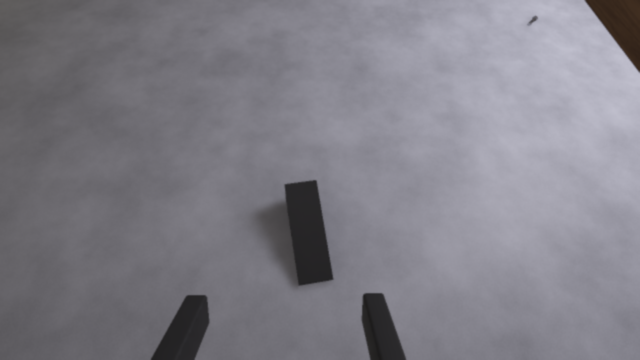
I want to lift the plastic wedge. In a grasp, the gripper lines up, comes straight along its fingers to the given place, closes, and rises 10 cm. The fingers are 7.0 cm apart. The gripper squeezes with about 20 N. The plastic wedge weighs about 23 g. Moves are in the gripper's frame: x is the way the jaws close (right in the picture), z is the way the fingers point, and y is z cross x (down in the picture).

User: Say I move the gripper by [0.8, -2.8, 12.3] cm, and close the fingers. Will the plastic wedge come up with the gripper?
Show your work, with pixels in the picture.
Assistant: Open fingertips: [259, 177] and [350, 177]
Their height above the table: 3.0 cm
Way in: clear.
Between the pads: nothing. They close 0.1 cm short of it.
Answer: No.

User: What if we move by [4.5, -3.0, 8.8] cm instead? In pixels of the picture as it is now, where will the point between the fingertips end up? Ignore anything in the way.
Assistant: [359, 189]

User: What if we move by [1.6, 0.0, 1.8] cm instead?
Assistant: [320, 286]

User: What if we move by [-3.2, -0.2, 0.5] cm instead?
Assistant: [218, 300]

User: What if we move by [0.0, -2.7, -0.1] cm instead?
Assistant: [284, 257]
